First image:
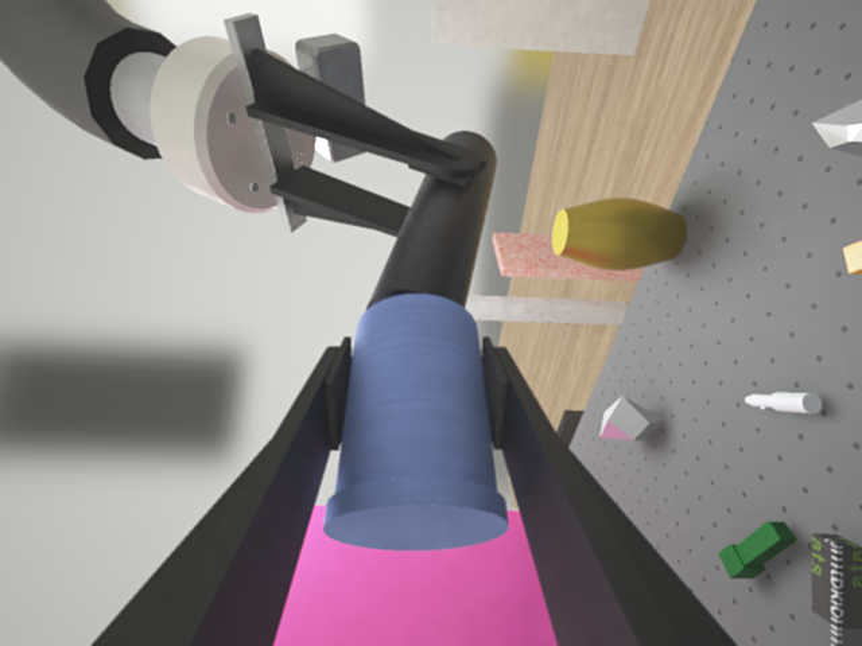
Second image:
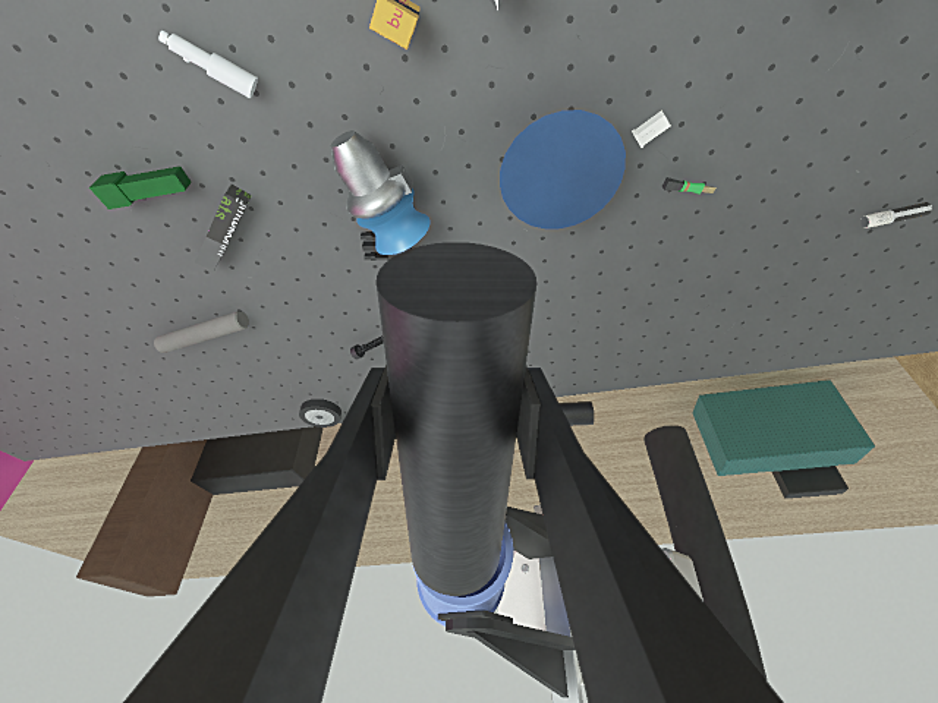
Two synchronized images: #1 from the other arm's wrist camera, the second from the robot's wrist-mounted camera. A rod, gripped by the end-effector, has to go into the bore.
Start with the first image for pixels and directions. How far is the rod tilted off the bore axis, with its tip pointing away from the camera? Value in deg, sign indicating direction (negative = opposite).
0

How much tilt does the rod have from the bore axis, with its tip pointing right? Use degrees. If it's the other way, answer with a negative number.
-13

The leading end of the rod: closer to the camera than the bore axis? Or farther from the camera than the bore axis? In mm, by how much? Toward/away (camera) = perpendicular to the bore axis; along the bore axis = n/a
2.4 mm farther

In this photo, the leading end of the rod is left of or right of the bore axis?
left
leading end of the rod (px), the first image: (412,324)
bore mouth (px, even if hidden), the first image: (417,335)
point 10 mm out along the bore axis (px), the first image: (417,310)
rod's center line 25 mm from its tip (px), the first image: (429,272)
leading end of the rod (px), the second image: (455,548)
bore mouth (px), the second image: (462,548)
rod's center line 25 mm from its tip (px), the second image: (456,508)
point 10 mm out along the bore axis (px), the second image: (462,540)
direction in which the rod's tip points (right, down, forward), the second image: [-0.02, 0.78, 0.63]
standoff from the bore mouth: 6.1 mm
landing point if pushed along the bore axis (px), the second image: (455,553)
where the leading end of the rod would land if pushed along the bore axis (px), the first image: (411,340)
